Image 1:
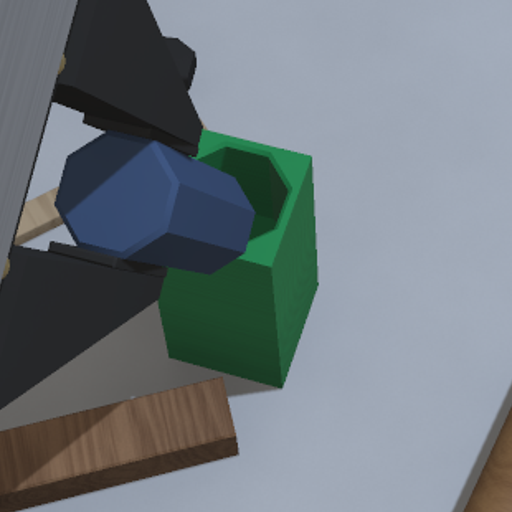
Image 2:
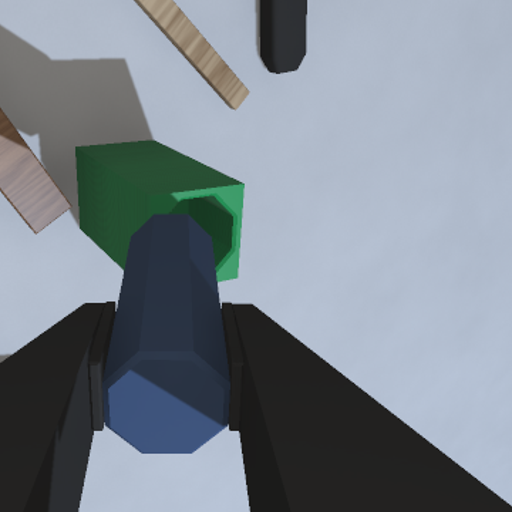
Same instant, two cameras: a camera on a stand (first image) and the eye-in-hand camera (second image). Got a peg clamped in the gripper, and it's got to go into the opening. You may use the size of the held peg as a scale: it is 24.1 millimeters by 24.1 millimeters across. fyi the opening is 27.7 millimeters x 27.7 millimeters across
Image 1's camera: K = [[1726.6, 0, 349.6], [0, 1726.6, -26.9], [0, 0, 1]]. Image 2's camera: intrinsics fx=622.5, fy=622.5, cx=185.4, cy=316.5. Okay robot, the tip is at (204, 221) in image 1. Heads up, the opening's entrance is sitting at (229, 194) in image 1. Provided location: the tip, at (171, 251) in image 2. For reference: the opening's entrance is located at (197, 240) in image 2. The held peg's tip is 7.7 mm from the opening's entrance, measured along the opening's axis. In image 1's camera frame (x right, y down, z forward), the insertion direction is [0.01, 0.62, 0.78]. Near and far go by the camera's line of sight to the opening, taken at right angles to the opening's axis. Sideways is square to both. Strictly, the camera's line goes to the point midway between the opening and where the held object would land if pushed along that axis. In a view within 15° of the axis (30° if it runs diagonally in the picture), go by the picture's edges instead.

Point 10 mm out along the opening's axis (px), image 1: (226, 173)
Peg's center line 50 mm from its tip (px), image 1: (152, 205)
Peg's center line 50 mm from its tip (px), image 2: (168, 332)
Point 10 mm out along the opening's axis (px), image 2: (212, 250)
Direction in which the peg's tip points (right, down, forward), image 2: [-0.01, -0.47, 0.88]
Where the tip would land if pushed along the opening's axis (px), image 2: (160, 242)
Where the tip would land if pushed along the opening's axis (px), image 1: (206, 237)
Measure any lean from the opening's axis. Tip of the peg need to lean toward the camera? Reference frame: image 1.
Yes
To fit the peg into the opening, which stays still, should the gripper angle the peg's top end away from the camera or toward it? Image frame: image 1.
Angle the top end 24.9 degrees away from the camera.
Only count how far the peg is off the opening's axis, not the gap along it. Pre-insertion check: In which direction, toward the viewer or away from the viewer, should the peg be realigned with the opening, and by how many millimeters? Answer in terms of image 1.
Away from the viewer, 11 mm
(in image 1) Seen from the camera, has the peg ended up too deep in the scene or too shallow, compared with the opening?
Too shallow
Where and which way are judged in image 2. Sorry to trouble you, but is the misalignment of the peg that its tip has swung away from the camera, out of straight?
Yes
